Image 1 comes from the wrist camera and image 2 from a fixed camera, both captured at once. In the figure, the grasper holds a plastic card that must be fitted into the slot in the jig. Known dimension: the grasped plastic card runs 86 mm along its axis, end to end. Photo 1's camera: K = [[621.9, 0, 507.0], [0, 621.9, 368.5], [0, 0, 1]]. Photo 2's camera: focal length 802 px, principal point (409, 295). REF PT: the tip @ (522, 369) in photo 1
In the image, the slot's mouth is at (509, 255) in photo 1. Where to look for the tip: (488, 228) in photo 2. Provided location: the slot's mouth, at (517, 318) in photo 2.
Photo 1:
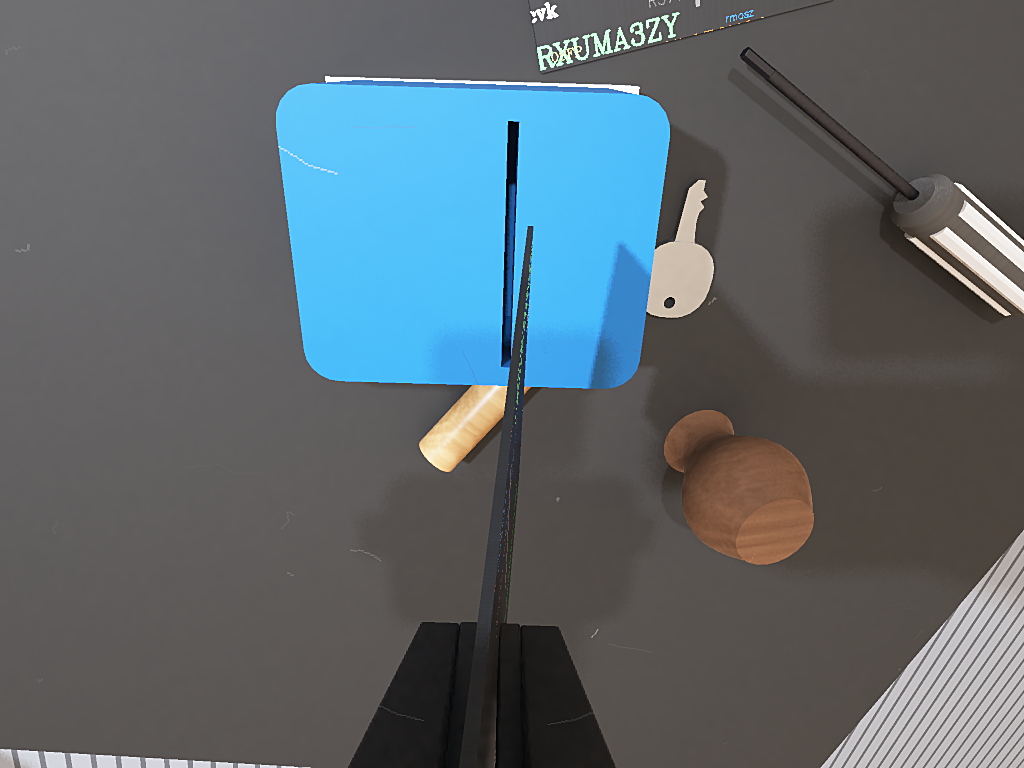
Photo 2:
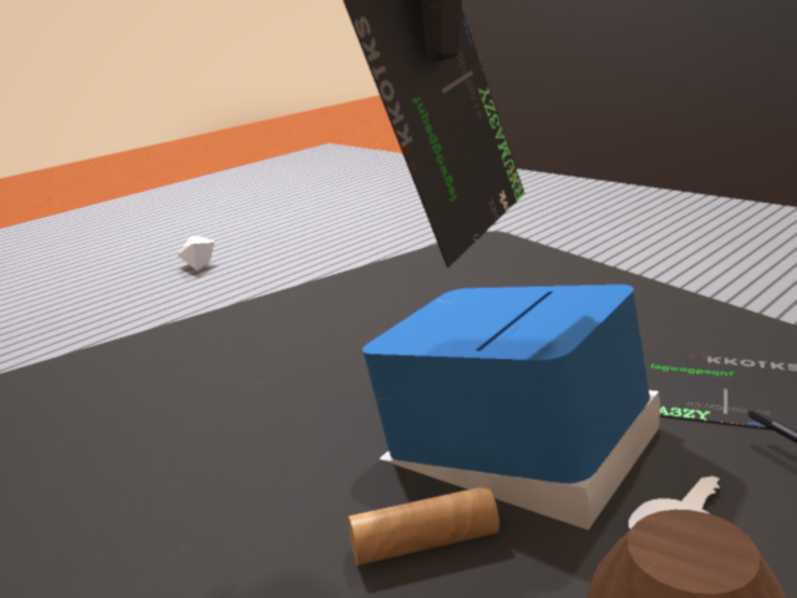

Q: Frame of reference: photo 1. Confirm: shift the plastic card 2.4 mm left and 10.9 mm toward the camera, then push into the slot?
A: Not yet. Tilt the plastic card's back end 4° right and 9° toward the camera, pivoting on its tip. Then make that move, and push it straight in.
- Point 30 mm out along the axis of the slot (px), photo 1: (508, 300)
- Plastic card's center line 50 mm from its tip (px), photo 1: (498, 623)
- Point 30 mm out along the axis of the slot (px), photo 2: (500, 236)
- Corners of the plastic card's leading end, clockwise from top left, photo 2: (449, 265), (521, 196), (523, 195), (451, 265)
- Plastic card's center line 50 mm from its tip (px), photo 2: (435, 79)
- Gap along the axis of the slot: 35.7 mm
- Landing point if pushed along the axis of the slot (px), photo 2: (509, 330)
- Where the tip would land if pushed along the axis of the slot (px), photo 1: (520, 301)
